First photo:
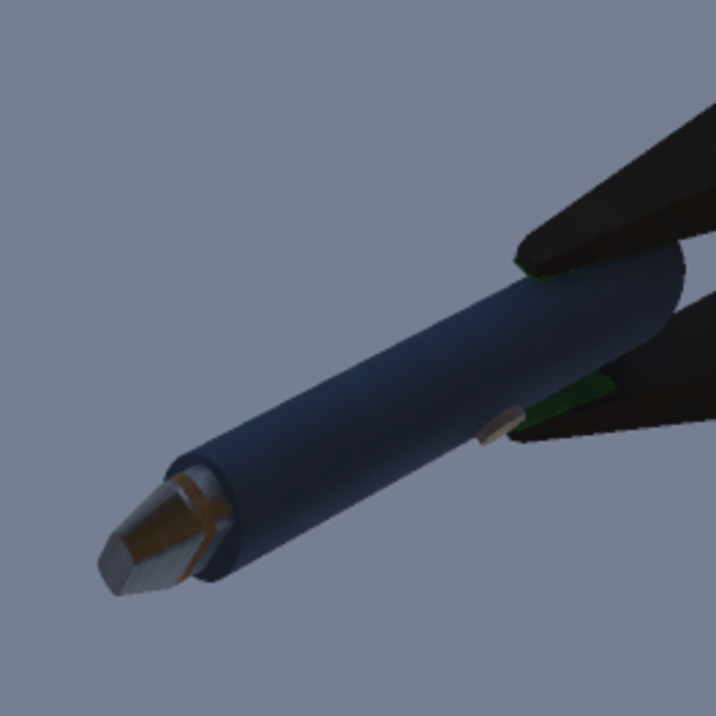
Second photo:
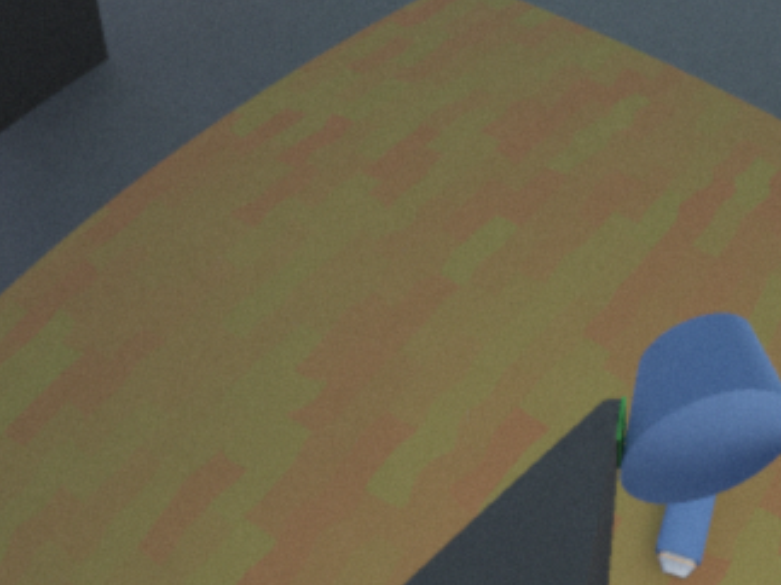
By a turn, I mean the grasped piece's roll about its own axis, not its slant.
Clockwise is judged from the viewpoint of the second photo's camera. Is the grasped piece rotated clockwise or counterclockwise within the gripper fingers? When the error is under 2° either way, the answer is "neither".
counterclockwise
